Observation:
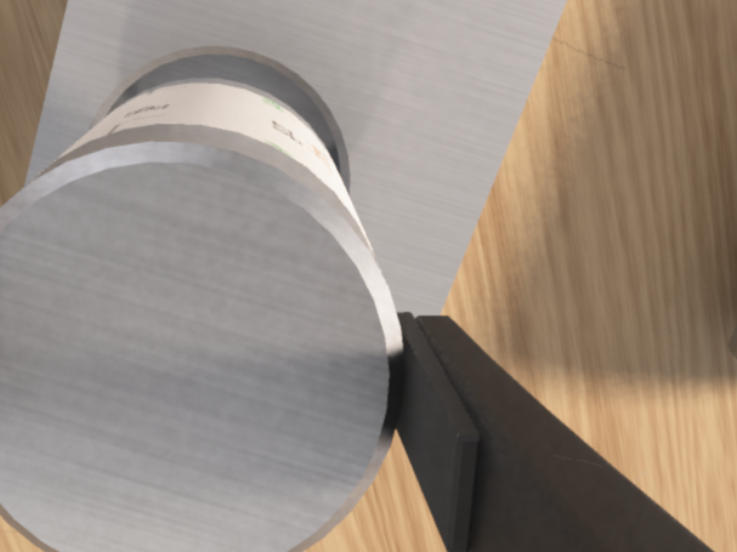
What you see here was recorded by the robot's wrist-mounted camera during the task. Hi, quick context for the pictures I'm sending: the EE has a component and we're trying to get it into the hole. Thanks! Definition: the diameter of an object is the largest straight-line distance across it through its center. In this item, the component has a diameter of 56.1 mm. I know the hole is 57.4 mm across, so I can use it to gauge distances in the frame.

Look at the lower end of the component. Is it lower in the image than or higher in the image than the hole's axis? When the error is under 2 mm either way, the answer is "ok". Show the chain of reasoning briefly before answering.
Leading end at [203, 220], hole at [213, 185]
Gap along the axis ≈ 33.3 mm
Pushed straight in, it lands at [211, 179]
Its miss has a component of 6.0 px up in the image
Scale that way ≈ 4.35 px/mm
Offset = 6.0 / 4.35 = 1.4 mm
Answer: ok
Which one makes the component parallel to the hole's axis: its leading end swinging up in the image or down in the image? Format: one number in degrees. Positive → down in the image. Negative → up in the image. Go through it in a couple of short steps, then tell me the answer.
Leading end at [203, 220]
50 mm back along its center line: [190, 276]
If it were straight, that would be at [185, 306]
The difference has a component of 29.1 px up in the image
At about 5.82 px/mm, that's 29.1 / 5.82 = 5.0 mm
Its back end leans asin(5.0 / 50) = 6° that way, so its leading end points down in the image
Answer: -6
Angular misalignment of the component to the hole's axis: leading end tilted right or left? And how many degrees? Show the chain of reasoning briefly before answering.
Leading end at [203, 220]
50 mm back along its center line: [190, 276]
If it were straight, that would be at [185, 306]
The difference has a component of 4.8 px right
At about 6.15 px/mm, that's 4.8 / 6.15 = 0.8 mm
Its back end leans asin(0.8 / 50) = 1° that way, so its leading end points left
Answer: 1° left
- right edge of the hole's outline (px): [340, 188]
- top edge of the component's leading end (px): [205, 87]
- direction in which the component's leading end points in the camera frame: [0.08, -0.31, 0.95]
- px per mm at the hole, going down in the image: 4.3
